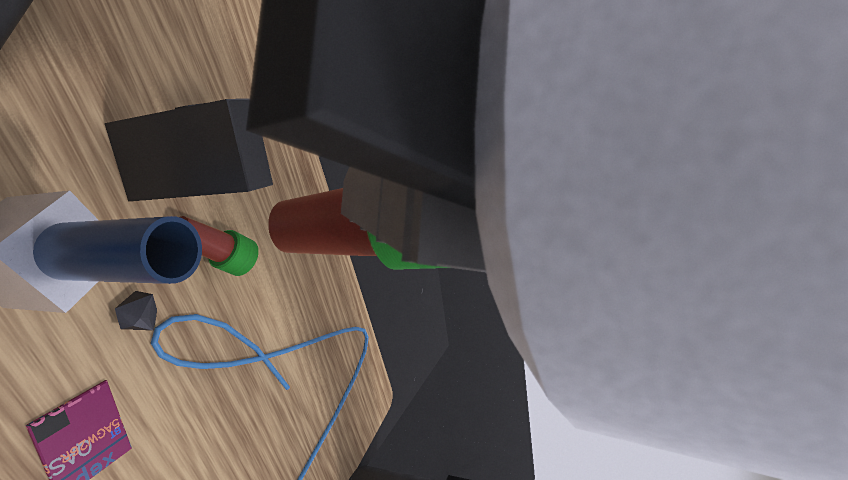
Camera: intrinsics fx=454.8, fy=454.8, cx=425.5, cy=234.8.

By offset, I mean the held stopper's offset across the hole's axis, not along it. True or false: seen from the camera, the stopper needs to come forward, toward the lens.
False
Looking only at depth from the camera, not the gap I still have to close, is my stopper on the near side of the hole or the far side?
It's on the near side.
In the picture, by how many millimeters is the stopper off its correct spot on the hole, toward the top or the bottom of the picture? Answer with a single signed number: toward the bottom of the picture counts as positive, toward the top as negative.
-6 mm
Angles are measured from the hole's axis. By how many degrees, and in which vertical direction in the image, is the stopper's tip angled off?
2.1° down
